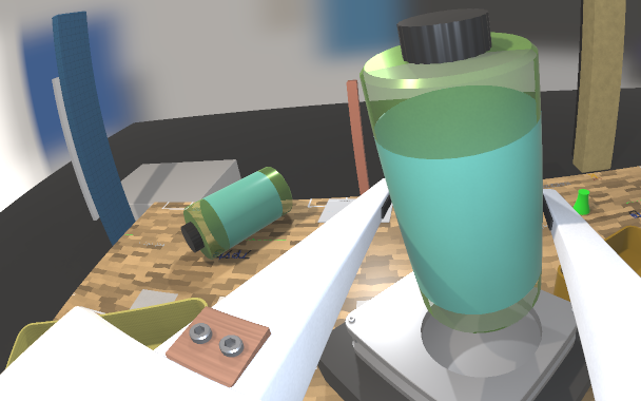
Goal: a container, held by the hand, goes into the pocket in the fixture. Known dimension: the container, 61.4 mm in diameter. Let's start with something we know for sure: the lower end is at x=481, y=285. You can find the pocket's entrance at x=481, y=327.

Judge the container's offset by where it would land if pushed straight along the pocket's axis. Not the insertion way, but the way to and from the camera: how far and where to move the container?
10 mm closer to the camera

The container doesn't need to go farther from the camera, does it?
No, it doesn't.

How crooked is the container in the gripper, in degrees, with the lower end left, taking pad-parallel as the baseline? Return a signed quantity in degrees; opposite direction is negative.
-10

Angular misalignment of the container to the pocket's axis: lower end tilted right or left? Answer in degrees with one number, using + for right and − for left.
6

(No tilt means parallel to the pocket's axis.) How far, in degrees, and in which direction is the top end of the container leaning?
6° to the left

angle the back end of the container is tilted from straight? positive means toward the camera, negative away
+7°

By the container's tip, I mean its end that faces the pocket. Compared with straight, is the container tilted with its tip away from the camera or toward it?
It's tilted with its tip away from the camera.

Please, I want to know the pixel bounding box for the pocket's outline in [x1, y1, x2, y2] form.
[421, 287, 541, 377]

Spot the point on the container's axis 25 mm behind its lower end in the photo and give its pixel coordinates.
x=476, y=253

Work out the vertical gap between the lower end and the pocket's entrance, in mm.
23

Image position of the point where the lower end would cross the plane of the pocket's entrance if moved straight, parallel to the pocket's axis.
x=480, y=313
